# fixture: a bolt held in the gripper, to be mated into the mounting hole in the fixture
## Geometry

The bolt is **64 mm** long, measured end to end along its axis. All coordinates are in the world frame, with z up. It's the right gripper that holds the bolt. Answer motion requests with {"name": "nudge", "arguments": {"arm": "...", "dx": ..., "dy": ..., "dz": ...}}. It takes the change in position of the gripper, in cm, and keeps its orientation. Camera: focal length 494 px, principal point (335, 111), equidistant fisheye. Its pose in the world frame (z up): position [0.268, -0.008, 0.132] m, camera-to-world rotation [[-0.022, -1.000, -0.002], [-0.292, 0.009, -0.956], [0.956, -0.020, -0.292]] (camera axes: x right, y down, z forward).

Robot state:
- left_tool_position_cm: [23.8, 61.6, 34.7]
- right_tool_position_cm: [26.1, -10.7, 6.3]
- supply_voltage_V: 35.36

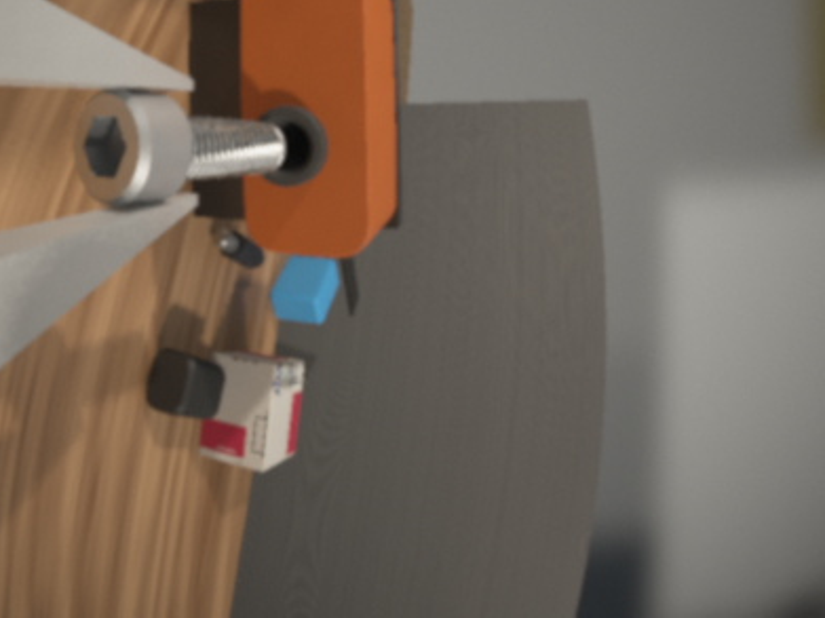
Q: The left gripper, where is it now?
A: [23.8, 61.6, 34.7]
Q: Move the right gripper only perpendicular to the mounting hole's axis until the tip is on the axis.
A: {"name": "nudge", "arguments": {"arm": "right", "dx": 0.0, "dy": 0.0, "dz": 0.4}}
